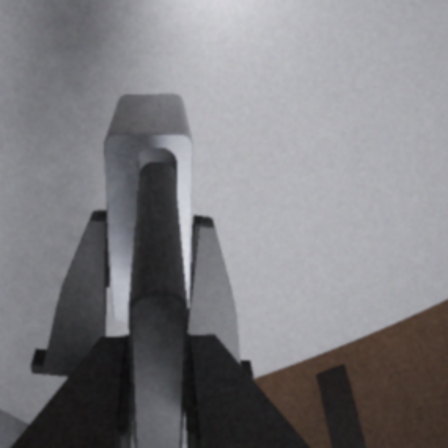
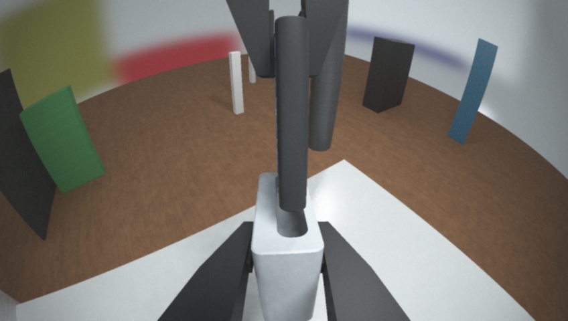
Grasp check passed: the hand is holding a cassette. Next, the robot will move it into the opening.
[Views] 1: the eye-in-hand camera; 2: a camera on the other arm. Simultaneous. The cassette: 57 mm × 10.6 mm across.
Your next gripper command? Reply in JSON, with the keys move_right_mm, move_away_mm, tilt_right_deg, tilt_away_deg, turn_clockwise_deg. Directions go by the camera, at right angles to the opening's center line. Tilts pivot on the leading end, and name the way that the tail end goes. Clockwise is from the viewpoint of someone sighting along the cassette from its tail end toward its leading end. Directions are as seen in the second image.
{"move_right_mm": -0.1, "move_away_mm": -0.6, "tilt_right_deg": 0, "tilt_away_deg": 0, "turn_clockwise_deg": 0}

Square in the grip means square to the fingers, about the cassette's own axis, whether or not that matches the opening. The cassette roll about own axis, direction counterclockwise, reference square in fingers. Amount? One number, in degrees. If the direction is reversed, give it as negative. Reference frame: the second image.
-1
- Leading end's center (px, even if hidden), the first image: x=157, y=246
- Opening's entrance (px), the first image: x=157, y=232
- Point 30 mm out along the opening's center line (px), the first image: x=157, y=281
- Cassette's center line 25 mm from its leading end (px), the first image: x=157, y=291
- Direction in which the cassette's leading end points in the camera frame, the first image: [0.01, -0.40, 0.92]
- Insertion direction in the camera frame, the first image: [0.01, -0.40, 0.92]
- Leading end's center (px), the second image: x=288, y=179
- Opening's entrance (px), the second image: x=288, y=198
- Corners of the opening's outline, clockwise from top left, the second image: x=275, y=174, x=295, y=174, x=309, y=236, x=277, y=238
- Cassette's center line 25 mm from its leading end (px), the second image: x=288, y=129
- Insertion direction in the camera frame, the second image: [0.02, 0.93, 0.37]
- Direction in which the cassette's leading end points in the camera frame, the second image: [0.02, 0.93, 0.36]
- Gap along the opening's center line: 11 mm
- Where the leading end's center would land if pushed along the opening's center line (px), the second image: x=288, y=198
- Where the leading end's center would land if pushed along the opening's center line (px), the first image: x=157, y=231

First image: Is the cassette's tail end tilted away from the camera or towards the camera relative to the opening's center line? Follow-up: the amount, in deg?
0 degrees
